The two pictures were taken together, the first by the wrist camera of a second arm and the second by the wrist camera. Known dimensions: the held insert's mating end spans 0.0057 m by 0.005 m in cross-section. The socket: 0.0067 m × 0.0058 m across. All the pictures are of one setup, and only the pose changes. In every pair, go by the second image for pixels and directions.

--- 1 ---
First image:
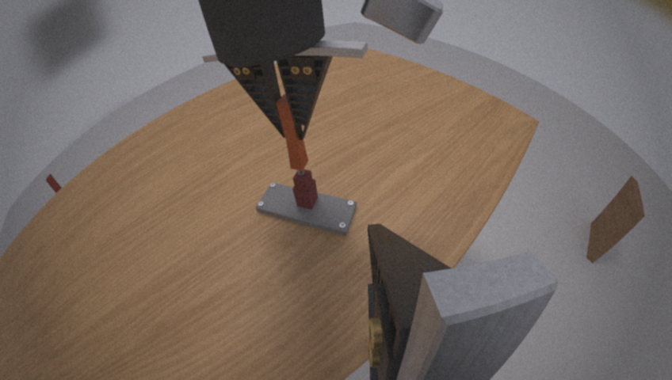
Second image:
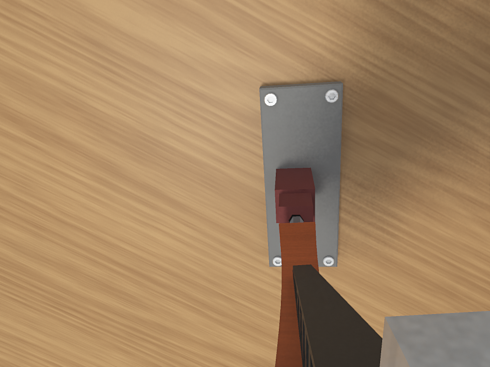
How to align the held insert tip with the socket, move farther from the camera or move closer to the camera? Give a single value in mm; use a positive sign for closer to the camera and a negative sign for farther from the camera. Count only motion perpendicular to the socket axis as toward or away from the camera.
+0.3
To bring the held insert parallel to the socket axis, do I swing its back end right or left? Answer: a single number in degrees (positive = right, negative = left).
0

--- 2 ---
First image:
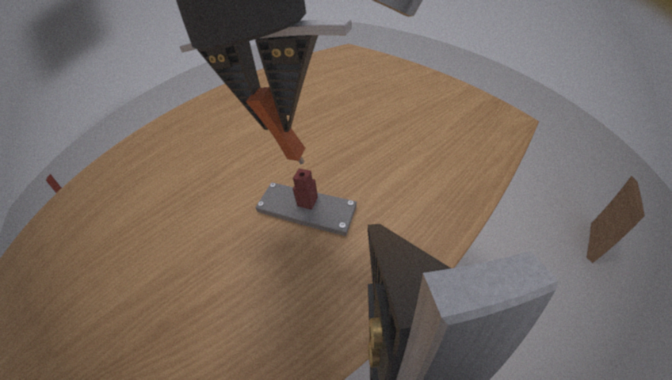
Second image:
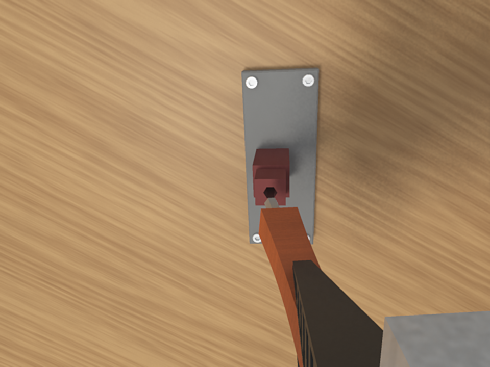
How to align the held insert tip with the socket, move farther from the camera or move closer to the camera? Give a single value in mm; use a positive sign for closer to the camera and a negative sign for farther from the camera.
-3.2
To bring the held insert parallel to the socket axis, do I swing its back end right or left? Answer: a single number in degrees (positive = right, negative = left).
-15

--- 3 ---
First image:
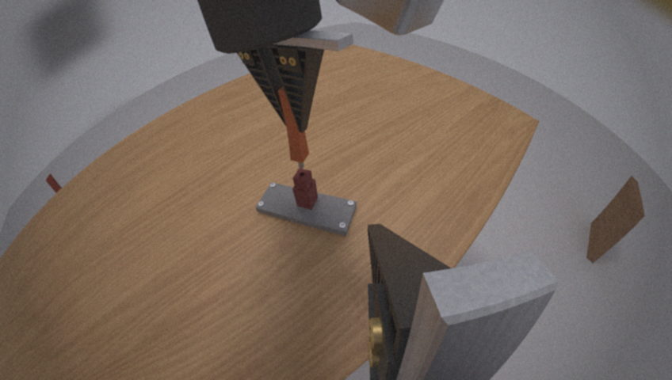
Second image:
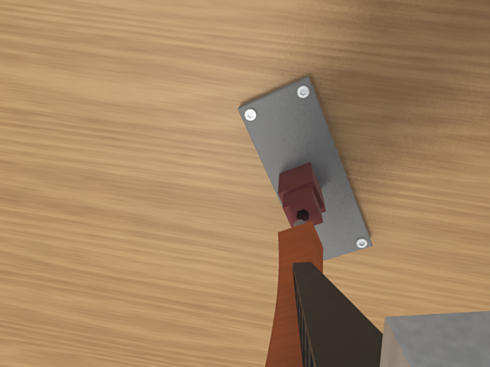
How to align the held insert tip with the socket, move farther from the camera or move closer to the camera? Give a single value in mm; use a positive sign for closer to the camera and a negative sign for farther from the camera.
+0.1
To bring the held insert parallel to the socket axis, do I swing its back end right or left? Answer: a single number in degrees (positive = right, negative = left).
+1

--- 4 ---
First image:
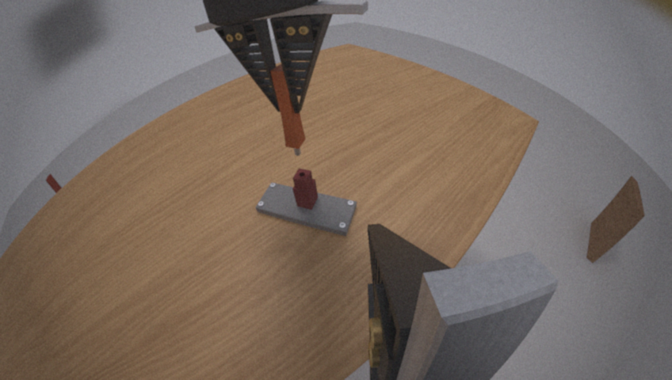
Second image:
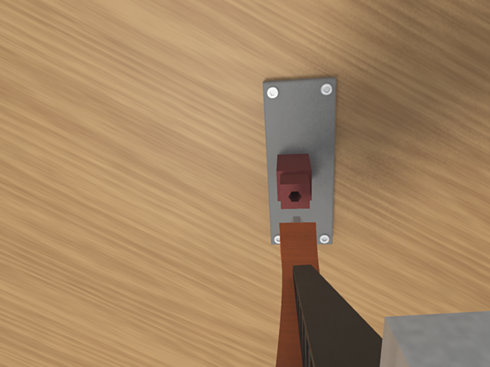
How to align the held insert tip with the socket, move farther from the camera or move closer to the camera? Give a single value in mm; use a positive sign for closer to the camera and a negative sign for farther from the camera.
0.0
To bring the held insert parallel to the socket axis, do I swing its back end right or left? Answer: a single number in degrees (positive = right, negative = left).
0

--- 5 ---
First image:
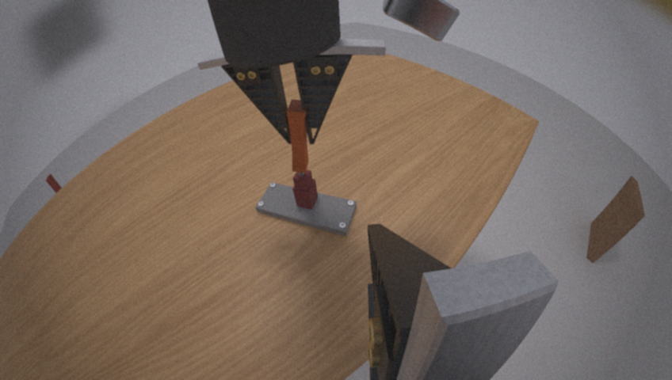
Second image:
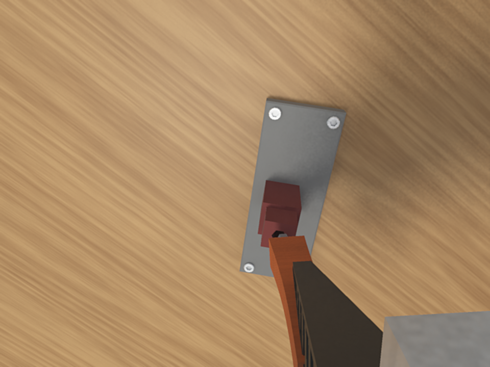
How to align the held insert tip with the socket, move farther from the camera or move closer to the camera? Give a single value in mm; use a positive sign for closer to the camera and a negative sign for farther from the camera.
+0.1
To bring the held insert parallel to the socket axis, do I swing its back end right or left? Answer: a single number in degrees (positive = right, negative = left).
-7
